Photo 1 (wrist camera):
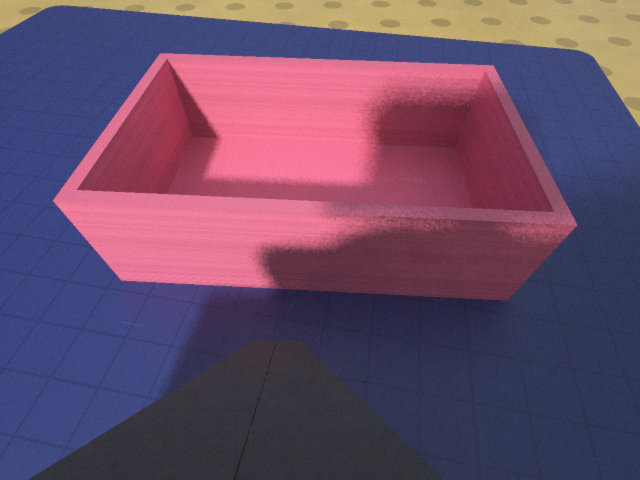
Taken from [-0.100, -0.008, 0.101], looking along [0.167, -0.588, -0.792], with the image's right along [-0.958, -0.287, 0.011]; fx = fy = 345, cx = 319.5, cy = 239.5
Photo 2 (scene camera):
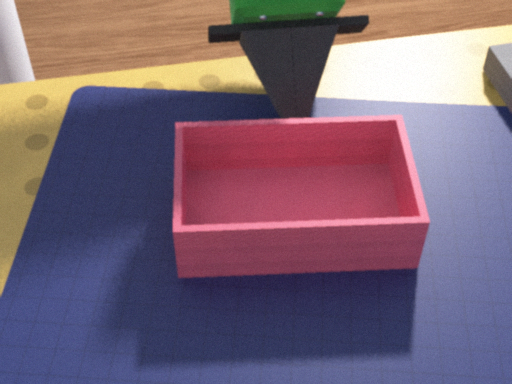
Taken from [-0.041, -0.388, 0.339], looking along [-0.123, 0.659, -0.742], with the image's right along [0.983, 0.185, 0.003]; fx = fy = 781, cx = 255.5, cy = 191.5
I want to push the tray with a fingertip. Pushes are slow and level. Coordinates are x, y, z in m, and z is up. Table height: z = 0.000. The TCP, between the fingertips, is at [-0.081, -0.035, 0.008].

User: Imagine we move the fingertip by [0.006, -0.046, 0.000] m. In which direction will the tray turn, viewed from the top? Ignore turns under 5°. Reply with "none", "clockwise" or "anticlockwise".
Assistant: none

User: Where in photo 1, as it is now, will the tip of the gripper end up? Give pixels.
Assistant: [308, 229]

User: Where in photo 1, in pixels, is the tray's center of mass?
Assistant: [318, 177]
